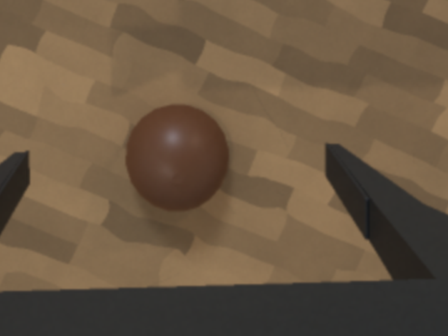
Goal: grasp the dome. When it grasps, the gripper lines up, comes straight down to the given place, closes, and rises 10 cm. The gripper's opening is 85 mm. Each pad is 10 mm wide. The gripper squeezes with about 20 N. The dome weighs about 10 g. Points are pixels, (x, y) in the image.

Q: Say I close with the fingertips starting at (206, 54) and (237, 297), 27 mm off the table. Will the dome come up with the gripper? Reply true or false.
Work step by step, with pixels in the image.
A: Way in: clear.
Between the pads: nothing. They close 10 mm short of it.
Answer: false
